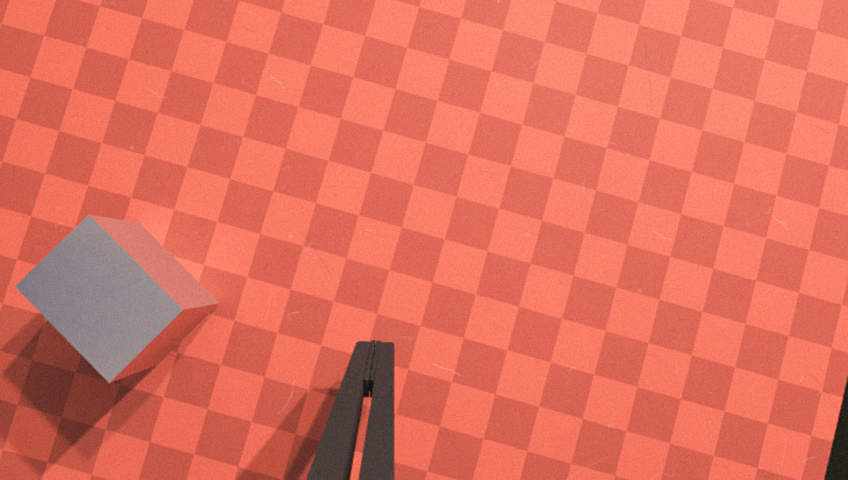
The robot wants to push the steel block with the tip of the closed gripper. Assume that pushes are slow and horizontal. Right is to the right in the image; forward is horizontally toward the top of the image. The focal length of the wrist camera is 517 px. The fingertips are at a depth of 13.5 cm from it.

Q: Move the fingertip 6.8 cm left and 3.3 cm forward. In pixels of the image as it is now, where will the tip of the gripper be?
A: (117, 222)

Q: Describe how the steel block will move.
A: It slides, and turns counterclockwise by about 45° (seen from above).
